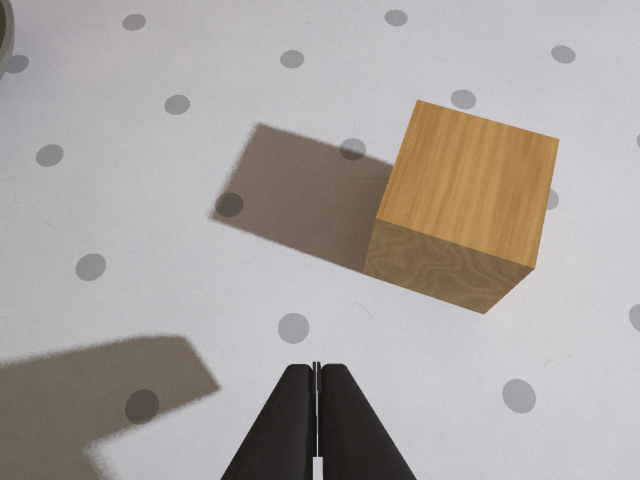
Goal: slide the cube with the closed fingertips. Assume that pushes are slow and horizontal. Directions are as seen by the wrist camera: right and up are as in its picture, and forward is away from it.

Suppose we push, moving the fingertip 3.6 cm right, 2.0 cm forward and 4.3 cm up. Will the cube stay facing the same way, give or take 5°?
Yes
